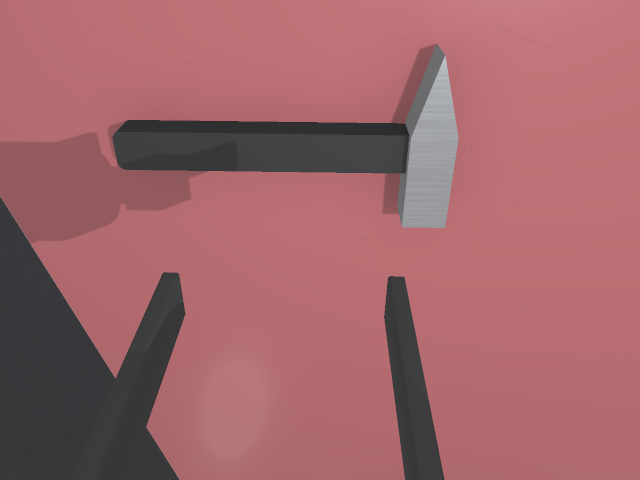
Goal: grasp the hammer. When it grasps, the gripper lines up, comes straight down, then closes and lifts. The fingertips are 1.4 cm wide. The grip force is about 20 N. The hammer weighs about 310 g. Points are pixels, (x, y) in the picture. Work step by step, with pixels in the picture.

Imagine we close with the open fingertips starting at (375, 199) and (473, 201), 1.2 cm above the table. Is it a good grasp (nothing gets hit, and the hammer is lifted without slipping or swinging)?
Way in: clear.
The fingers overlap it by 1.1 cm from their tips.
Width at the pads: 2.2 cm
Once gripped, the pads press on it head-on.
Weight: about 310 g
Center of mass: (411, 155), 2.7 cm horizontally from the middle of where it's gripped
The pads can hold that.
Answer: Yes
